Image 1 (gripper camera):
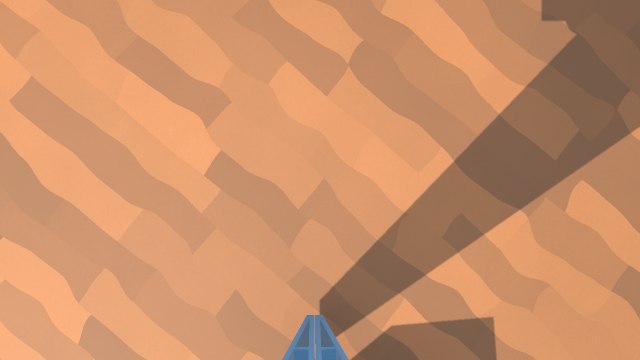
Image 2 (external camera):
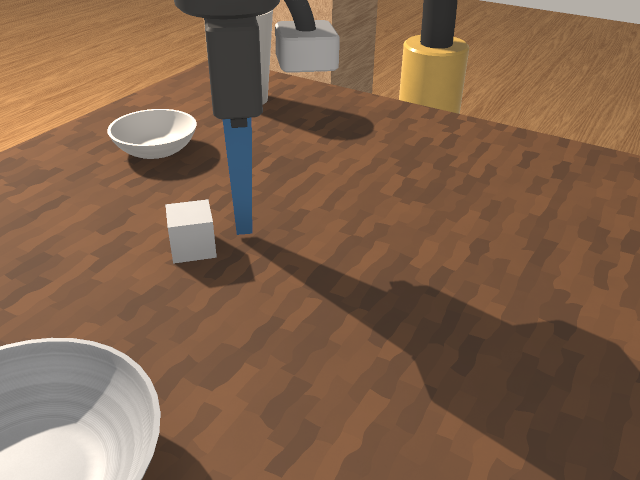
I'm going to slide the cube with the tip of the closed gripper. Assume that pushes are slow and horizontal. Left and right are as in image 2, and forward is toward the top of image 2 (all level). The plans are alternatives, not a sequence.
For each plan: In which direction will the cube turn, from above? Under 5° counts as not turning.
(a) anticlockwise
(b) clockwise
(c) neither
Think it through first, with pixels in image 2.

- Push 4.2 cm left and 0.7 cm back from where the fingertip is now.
Center of mass: (191, 230)
Path: (244, 232) to (191, 237)
Looking along the push, its line passes 1.0 cm right of the center of mass.
Pushing on the right turns it counterclockwise.
Answer: a

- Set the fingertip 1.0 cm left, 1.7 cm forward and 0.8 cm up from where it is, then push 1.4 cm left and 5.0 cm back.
Center of mass: (191, 230)
Path: (233, 212) to (208, 248)
Looking along the push, its line passes 1.9 cm left of the center of mass.
Pushing on the left turns it clockwise.
Answer: b

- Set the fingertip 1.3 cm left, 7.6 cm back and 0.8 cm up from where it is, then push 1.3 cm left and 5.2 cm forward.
Center of mass: (191, 230)
Path: (214, 284) to (207, 241)
Looking along the push, its line passes 1.1 cm right of the center of mass.
Pushing on the right turns it counterclockwise.
Answer: a
